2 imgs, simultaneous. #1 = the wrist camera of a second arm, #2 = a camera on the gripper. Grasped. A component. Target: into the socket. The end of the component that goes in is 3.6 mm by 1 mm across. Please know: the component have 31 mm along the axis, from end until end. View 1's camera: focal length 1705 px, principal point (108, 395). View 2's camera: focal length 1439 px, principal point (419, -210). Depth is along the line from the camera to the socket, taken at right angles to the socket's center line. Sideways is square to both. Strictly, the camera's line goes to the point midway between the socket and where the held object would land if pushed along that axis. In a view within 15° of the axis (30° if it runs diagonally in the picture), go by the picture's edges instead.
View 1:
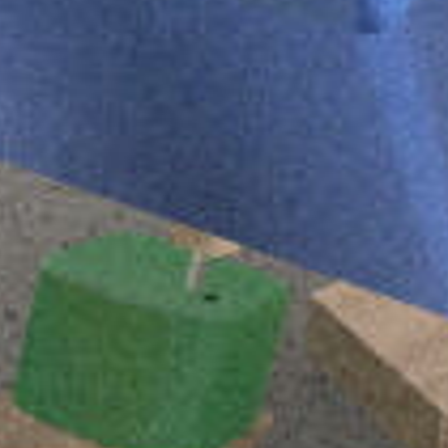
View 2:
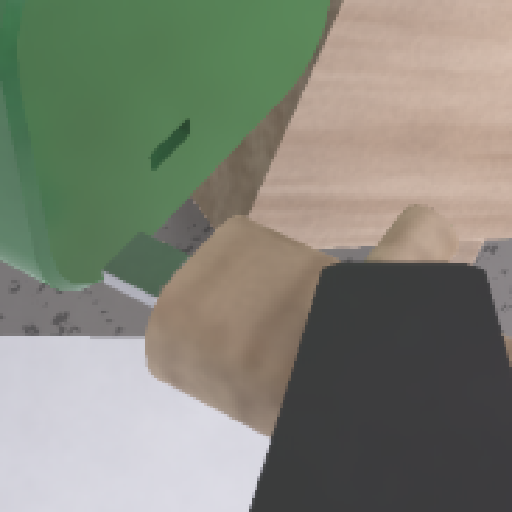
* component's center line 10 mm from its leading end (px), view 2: (258, 323)

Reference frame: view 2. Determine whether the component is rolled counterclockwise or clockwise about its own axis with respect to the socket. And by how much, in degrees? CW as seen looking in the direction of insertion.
2° clockwise
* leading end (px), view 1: (193, 289)

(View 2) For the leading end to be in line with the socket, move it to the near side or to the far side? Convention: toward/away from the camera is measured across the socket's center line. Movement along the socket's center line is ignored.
far side

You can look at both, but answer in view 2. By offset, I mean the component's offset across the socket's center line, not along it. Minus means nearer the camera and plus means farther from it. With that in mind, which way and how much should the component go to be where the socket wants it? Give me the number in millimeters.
+4.6 mm
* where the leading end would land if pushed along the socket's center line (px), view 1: (188, 311)
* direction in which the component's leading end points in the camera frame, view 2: [-0.87, -0.24, 0.43]
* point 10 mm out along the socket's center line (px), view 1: (229, 225)
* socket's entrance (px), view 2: (170, 144)
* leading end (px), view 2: (121, 256)

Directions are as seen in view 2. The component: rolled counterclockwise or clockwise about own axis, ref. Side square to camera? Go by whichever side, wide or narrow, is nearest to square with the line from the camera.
clockwise
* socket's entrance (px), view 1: (210, 297)
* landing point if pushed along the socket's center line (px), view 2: (83, 237)
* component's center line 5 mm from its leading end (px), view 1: (203, 251)
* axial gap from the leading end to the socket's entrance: 3.0 mm

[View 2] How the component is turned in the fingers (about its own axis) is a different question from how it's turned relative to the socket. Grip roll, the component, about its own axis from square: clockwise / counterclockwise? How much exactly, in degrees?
0°
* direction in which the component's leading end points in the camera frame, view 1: [-0.22, 0.91, 0.35]

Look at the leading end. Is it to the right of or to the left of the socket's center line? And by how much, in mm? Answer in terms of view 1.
2.3 mm left

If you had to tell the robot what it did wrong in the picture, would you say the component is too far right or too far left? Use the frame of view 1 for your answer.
I'd say it's too far left.
